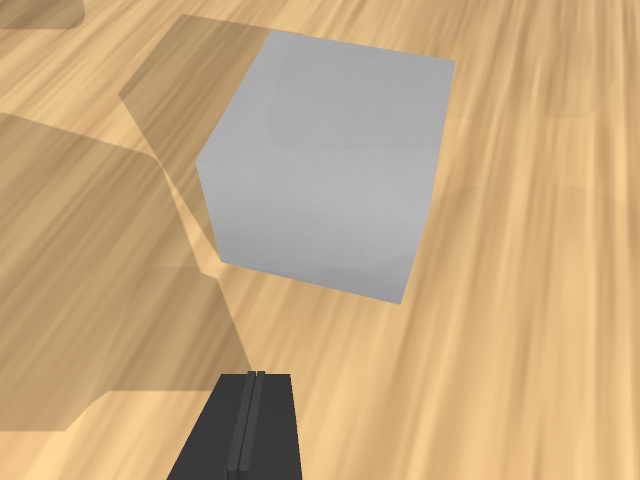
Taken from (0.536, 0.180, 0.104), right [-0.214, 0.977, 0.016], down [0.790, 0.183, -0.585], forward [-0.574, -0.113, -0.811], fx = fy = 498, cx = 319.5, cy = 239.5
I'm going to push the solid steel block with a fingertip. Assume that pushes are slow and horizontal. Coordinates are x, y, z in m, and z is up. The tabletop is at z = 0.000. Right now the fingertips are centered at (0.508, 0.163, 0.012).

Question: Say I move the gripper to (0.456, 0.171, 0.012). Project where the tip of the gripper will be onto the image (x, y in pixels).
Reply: (347, 199)

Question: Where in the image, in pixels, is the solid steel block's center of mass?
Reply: (334, 164)

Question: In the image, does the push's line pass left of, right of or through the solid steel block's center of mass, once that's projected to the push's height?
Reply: Right of it

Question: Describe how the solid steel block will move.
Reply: It slides, and turns counterclockwise by about 15° (seen from above).
